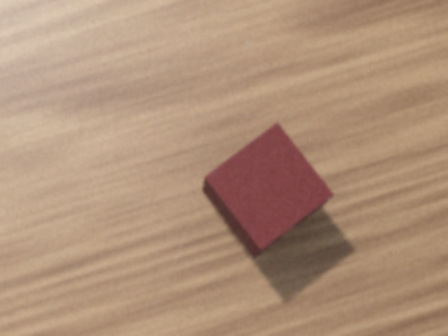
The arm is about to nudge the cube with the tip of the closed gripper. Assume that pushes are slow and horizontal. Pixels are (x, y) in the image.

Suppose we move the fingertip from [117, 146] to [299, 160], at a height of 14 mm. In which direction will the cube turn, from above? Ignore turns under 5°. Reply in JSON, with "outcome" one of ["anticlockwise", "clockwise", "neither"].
{"outcome": "clockwise"}
